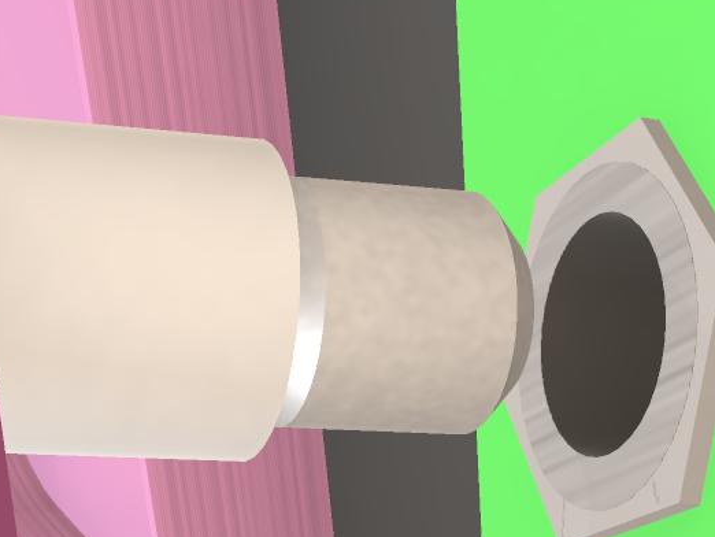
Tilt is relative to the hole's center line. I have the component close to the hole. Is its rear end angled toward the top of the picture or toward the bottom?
Bottom
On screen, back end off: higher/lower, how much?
Lower, 4°
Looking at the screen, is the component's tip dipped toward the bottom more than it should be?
No
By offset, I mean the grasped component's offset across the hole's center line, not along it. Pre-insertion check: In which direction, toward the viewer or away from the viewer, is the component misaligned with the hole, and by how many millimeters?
Toward the viewer, 0.7 mm
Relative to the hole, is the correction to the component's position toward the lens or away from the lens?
Away from the lens
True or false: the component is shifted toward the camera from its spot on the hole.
True
